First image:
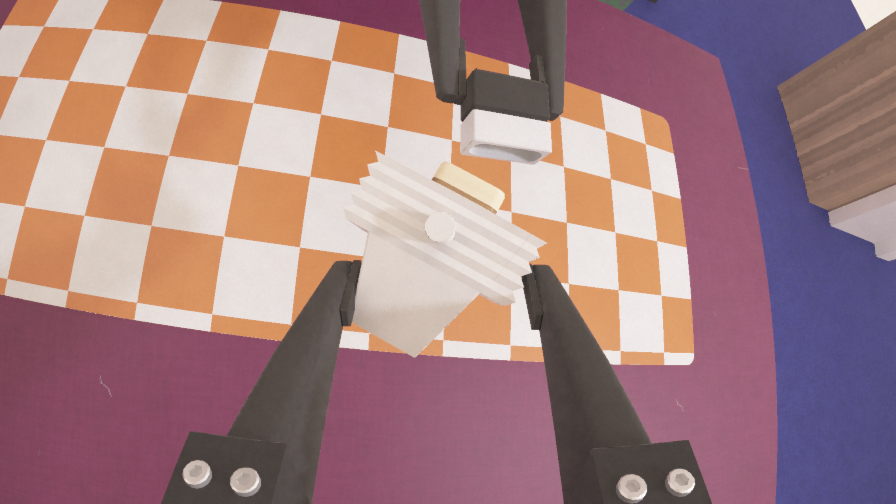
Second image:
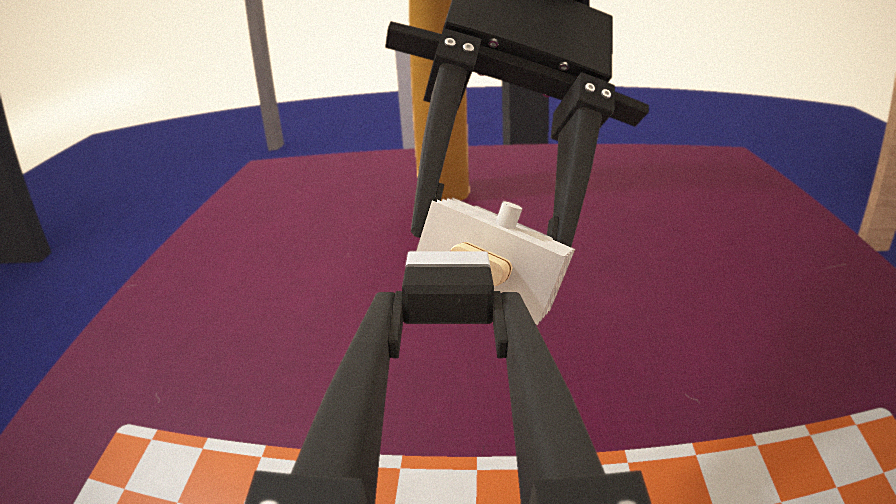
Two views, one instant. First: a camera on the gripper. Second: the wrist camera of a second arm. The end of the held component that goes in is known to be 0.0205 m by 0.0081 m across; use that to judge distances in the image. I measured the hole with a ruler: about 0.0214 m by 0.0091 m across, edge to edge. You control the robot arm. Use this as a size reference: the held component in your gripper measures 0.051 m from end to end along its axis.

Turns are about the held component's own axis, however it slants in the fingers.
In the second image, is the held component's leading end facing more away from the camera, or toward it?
Toward
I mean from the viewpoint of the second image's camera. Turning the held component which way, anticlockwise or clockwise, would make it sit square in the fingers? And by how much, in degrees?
2 degrees anticlockwise
